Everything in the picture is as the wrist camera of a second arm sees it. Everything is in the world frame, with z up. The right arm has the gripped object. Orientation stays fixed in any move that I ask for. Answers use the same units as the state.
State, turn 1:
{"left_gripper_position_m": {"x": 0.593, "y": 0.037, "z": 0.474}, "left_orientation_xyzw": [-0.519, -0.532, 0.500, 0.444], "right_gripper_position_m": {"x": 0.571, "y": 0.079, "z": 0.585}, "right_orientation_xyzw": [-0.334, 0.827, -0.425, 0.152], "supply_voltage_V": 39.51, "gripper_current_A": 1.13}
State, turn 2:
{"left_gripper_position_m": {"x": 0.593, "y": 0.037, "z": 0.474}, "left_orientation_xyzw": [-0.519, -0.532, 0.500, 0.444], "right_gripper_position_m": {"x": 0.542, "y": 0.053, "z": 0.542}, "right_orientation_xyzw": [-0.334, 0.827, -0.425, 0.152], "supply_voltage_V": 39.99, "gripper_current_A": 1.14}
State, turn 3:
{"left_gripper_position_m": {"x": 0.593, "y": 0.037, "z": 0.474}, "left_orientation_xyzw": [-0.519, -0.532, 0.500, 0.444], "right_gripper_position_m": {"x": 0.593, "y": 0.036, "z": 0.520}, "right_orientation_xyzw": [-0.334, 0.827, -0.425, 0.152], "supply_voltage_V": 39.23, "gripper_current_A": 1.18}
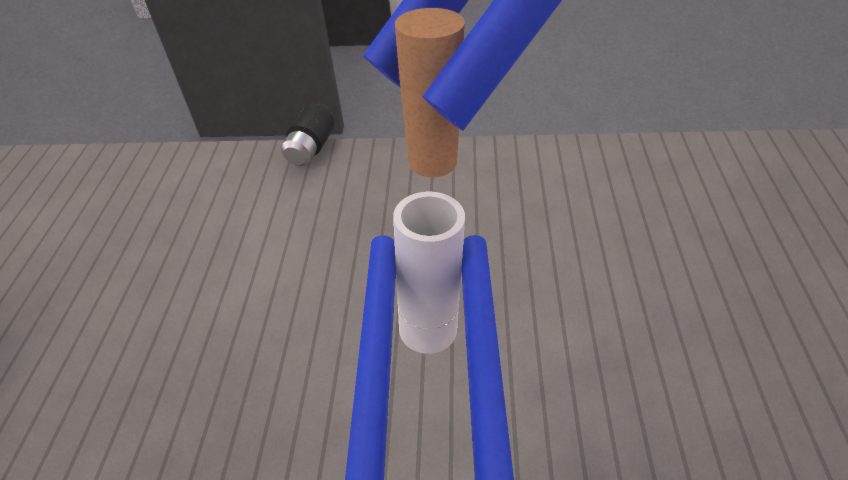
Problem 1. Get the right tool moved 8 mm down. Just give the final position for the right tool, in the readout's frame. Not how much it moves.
{"x": 0.593, "y": 0.036, "z": 0.512}

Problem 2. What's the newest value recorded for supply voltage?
39.23 V
